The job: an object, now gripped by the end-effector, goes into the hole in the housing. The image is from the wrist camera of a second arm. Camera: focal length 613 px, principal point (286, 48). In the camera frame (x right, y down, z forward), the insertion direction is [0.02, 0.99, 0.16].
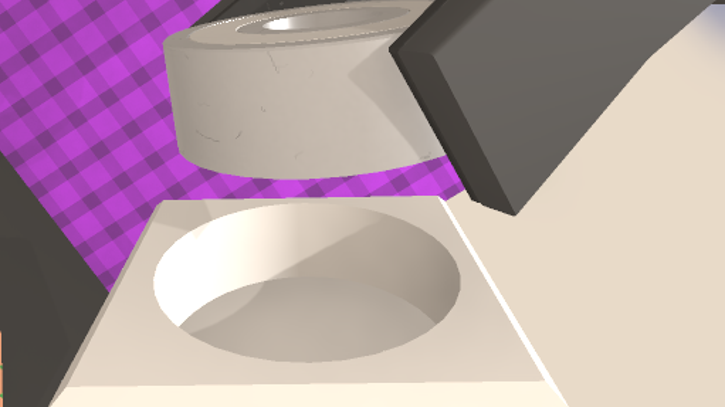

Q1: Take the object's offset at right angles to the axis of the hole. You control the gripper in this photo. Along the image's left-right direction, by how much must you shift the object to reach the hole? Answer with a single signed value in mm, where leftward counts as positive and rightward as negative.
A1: +4.0 mm
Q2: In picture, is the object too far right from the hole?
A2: Yes
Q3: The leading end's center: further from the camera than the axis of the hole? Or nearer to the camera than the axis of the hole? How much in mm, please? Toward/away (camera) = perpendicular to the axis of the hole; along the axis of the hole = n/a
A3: 0.0 mm
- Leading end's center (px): (332, 120)
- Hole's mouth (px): (305, 263)
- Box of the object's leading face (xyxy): [178, 83, 494, 178]
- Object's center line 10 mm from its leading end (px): (324, 46)
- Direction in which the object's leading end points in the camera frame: [0.11, 0.98, 0.16]
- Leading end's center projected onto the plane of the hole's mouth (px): (334, 263)
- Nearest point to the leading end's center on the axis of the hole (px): (303, 120)
